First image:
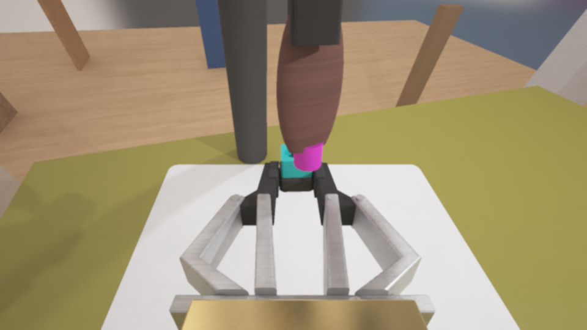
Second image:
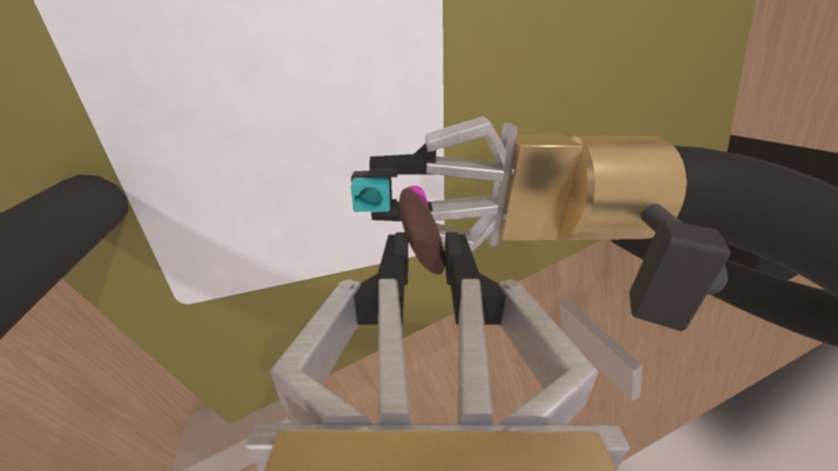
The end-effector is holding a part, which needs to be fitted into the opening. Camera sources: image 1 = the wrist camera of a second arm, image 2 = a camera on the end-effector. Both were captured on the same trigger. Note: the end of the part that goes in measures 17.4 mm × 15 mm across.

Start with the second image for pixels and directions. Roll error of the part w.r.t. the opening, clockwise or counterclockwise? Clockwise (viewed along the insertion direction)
counterclockwise

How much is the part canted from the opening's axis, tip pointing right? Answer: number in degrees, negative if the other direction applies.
-3.6

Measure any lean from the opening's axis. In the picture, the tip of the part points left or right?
left

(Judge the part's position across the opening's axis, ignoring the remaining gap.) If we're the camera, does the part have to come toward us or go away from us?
away from us
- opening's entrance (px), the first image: [295, 152]
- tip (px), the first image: [307, 164]
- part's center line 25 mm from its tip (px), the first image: [309, 121]
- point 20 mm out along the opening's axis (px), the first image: [296, 123]
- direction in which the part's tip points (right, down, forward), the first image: [0.00, 0.84, 0.54]
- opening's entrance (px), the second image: [370, 198]
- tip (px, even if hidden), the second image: [413, 195]
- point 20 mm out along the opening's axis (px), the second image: [367, 212]
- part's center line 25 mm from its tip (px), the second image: [417, 213]
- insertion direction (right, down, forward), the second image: [-0.04, -0.50, 0.87]
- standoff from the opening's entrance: 7 mm
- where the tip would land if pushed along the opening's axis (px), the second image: [413, 191]
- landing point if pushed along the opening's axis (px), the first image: [306, 174]
